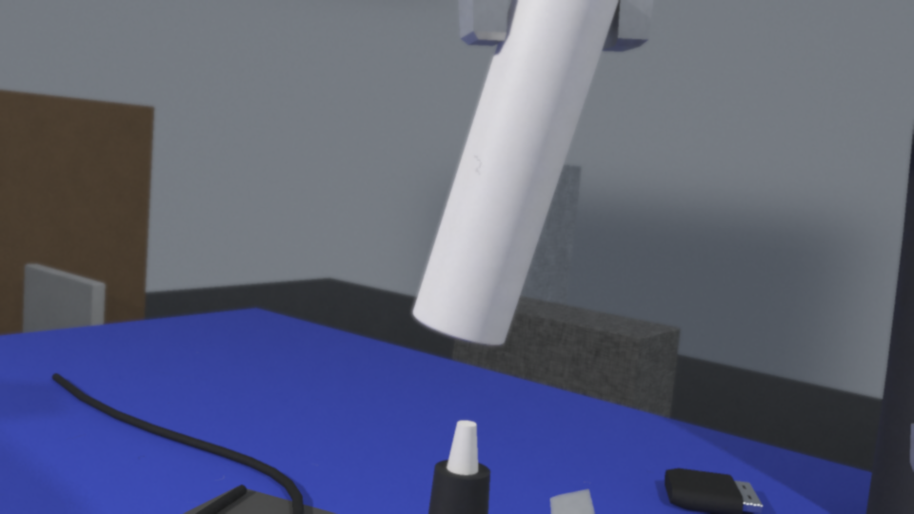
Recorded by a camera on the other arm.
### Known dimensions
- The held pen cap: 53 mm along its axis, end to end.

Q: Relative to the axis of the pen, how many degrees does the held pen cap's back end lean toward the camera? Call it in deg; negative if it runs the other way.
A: 1.2

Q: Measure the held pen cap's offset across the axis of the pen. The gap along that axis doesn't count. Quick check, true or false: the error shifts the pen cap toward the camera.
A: True

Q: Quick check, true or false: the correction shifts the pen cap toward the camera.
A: False

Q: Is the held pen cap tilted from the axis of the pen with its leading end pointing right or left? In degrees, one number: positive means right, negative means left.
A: -12.5

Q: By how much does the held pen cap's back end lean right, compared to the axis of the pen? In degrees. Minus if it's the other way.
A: 12.5

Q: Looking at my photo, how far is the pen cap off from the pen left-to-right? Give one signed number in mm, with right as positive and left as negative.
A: -2.6 mm

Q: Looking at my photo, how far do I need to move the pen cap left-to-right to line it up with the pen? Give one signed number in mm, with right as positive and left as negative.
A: +2.6 mm
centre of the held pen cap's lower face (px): (458, 328)
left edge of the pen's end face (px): (457, 422)
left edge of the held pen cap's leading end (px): (412, 313)
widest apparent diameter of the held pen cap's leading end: 96 px
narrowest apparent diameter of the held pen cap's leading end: 20 px
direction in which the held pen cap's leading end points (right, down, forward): [-0.30, 0.94, 0.14]
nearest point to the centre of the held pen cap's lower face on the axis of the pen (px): (475, 328)
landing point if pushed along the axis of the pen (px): (449, 423)
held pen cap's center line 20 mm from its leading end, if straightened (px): (470, 195)
